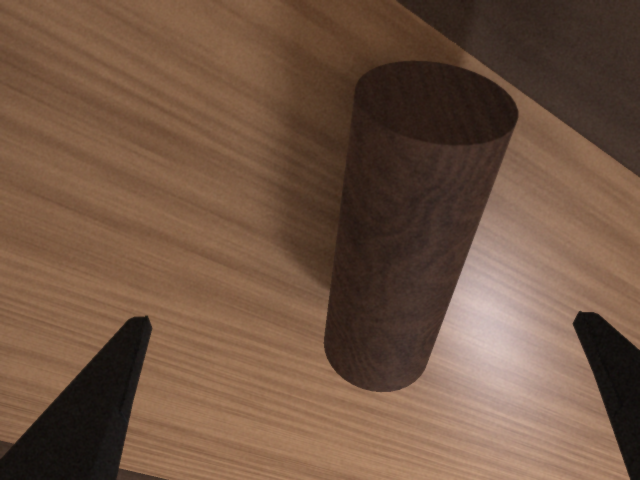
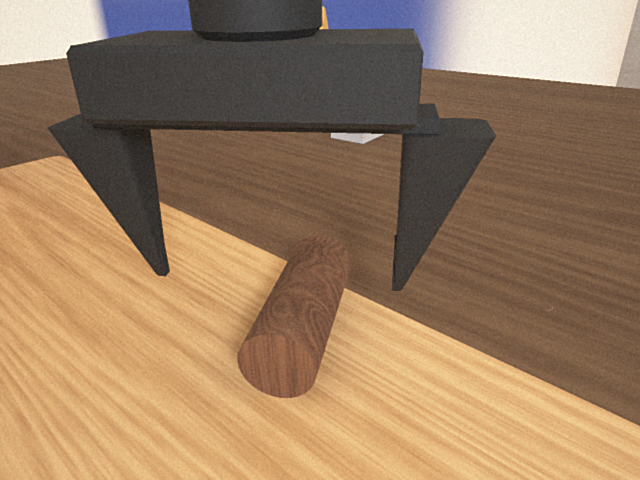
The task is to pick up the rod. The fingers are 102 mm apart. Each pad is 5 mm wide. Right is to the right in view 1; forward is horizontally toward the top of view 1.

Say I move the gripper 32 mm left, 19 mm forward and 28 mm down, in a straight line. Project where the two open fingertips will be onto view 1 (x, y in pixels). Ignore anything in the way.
[30, 185] and [434, 180]

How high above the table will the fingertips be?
5 mm

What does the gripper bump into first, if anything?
The rod

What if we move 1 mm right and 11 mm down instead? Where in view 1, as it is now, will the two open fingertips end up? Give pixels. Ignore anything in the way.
[162, 288] and [564, 283]

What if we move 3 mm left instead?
[136, 321] and [561, 317]
